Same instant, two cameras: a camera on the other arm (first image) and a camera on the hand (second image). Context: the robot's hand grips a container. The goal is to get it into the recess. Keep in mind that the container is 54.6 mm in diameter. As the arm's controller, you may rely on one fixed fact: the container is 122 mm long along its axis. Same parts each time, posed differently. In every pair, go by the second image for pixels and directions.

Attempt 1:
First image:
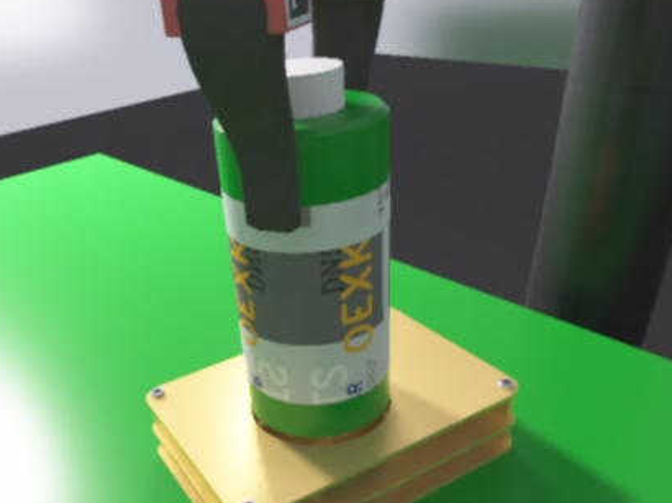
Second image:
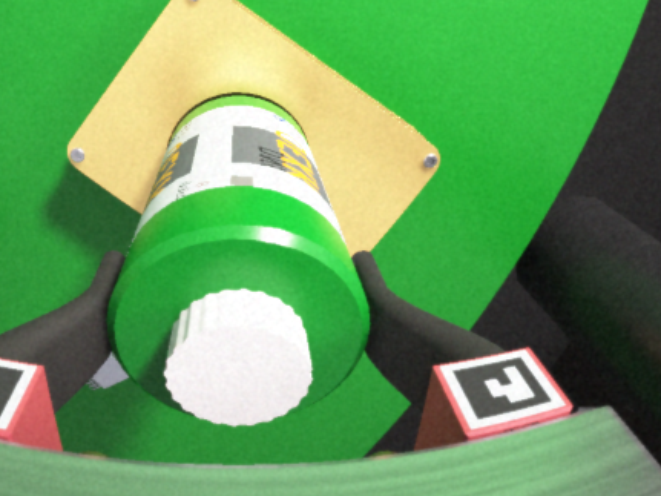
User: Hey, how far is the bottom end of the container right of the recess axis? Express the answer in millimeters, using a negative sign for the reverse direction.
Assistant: 0.1
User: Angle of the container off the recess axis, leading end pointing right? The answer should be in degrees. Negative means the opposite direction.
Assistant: 0
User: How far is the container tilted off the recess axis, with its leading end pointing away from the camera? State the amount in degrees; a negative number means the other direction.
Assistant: 0
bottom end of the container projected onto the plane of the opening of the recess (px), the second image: [238, 161]

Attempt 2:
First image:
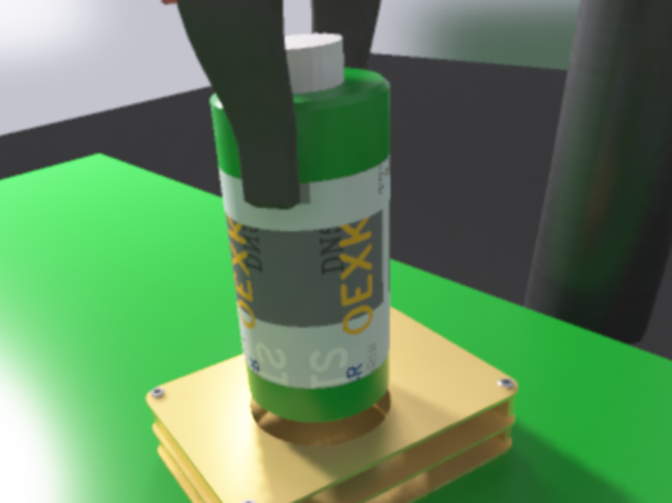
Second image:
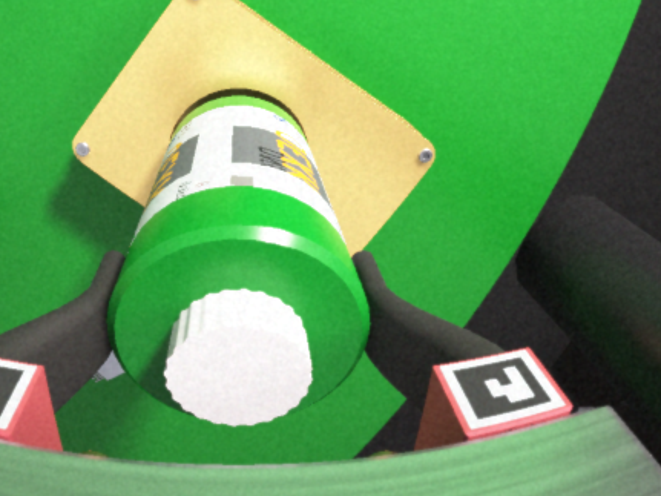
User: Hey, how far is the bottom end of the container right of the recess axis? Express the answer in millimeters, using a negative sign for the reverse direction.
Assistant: 0.0
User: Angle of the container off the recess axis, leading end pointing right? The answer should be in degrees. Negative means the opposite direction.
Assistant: 0
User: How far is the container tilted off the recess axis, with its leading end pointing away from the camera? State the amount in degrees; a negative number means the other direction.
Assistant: 0
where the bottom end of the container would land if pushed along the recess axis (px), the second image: [238, 155]

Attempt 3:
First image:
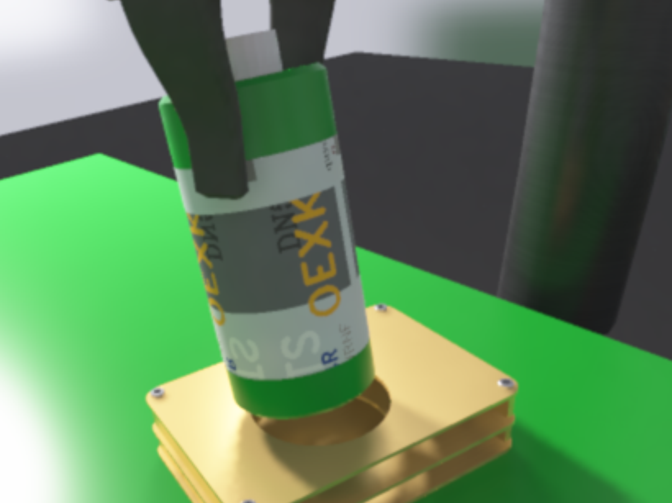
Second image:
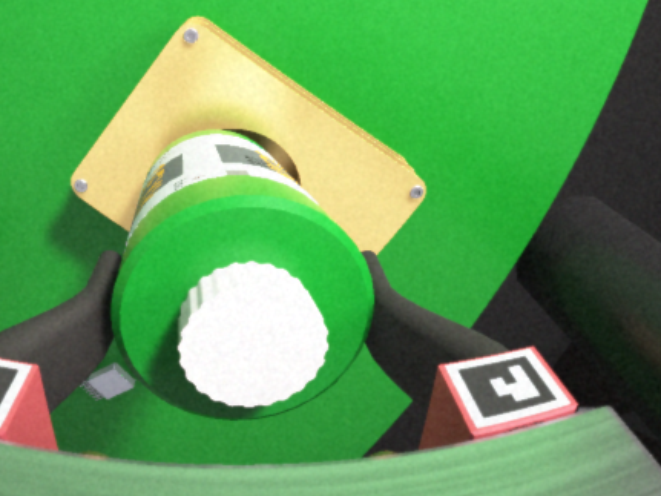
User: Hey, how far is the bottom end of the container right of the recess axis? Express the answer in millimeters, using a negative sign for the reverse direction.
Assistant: -7.5
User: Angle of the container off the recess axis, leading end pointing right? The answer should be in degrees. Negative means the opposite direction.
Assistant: -5
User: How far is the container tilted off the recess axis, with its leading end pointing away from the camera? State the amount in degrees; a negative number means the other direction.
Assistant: 10
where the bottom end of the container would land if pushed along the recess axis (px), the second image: [214, 186]

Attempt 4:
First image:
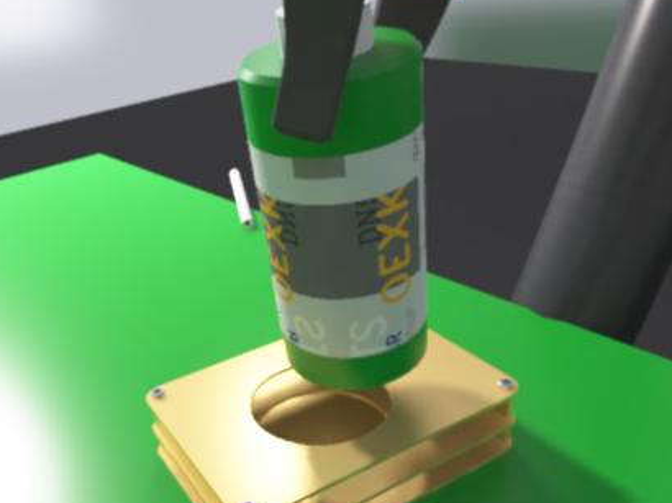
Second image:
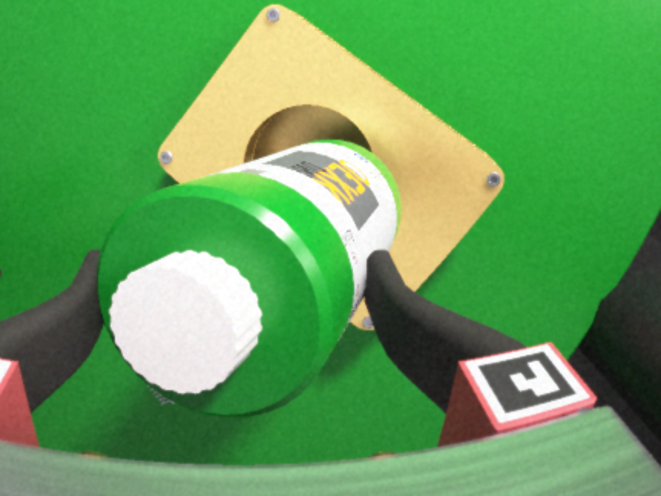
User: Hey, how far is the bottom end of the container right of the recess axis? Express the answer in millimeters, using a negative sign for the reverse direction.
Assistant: 12.5
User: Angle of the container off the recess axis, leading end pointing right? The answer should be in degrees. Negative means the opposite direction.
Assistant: 6
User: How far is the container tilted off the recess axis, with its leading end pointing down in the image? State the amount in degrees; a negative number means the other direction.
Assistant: 1
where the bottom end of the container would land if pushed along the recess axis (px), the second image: [336, 198]

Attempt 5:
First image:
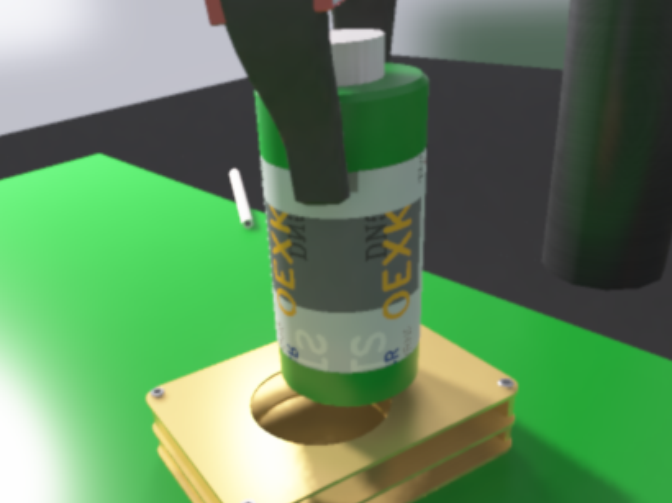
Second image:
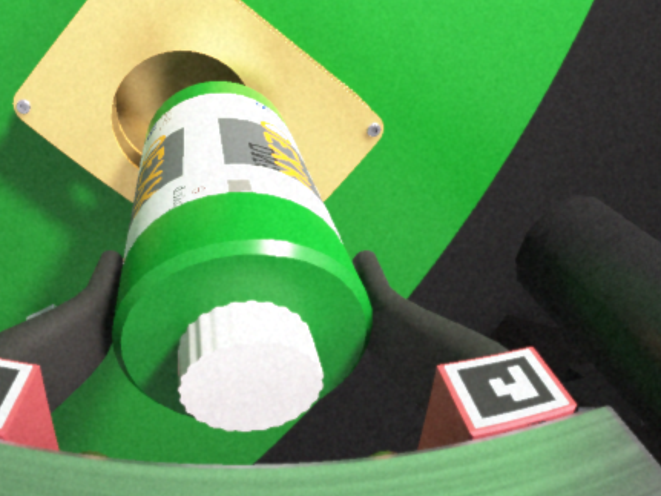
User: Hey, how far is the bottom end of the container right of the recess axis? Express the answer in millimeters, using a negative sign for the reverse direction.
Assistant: 12.5
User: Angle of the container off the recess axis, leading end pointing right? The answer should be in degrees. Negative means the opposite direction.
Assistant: 0
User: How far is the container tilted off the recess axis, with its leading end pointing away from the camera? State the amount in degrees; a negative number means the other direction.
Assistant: 0
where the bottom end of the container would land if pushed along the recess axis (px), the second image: [216, 140]

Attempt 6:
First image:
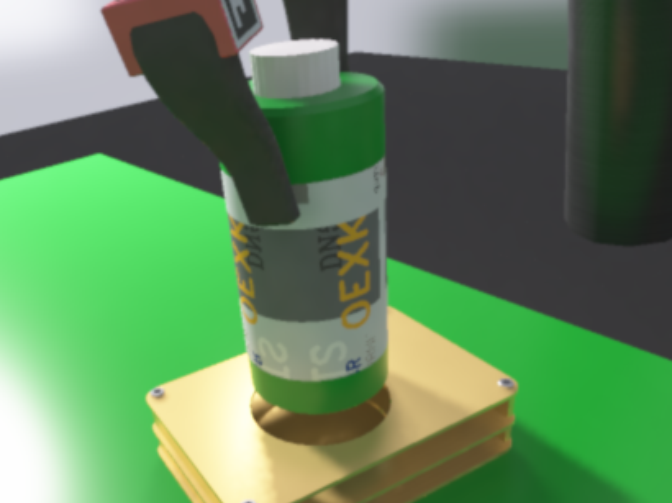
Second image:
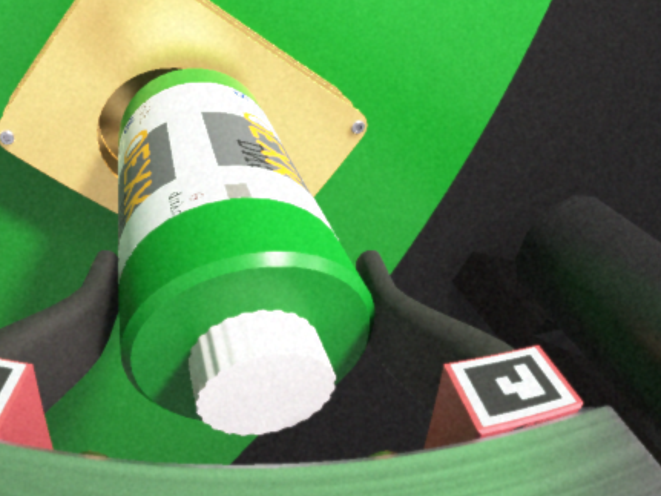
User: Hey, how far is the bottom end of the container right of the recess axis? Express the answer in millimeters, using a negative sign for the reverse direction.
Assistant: 8.4
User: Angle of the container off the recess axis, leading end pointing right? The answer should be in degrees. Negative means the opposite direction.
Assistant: 0
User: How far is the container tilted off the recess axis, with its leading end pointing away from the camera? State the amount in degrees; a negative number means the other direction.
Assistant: 1
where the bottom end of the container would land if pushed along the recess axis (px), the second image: [190, 128]
